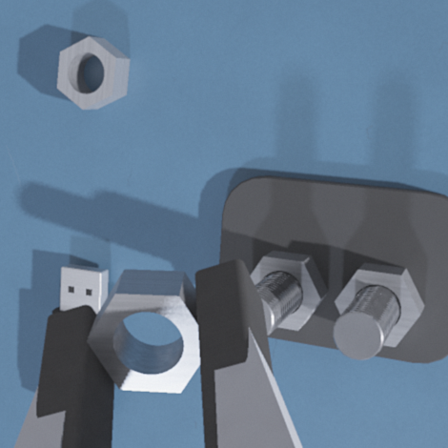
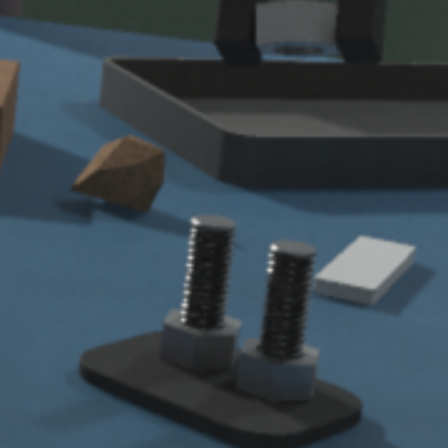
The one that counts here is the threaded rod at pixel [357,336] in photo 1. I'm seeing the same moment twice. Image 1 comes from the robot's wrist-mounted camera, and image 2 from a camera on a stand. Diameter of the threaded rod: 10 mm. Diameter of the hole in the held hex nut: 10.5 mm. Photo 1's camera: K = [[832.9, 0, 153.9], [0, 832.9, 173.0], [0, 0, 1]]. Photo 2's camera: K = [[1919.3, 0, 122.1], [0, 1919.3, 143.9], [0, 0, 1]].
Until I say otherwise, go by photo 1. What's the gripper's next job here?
Tilt the held hex nut's back end 15.9 degrees left and 13.7 degrees up in the image, pivoting on its leading end. Shift the held hex nut 23.7 mm right and 12.3 mm down in the image. Then push it straight on.
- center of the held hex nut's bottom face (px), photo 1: (155, 315)
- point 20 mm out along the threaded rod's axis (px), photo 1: (336, 367)
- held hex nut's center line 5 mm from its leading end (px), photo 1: (151, 332)
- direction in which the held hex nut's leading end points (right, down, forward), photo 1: [0.12, -0.33, 0.94]
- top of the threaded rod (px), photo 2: (214, 220)
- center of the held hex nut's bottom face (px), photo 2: (298, 50)
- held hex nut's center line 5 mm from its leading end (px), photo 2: (298, 26)
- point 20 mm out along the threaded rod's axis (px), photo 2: (225, 131)
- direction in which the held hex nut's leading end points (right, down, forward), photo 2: [-0.03, 0.99, -0.13]
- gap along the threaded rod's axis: 43.5 mm
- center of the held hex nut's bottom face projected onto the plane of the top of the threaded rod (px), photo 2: (272, 258)
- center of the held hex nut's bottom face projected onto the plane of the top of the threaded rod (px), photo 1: (241, 263)
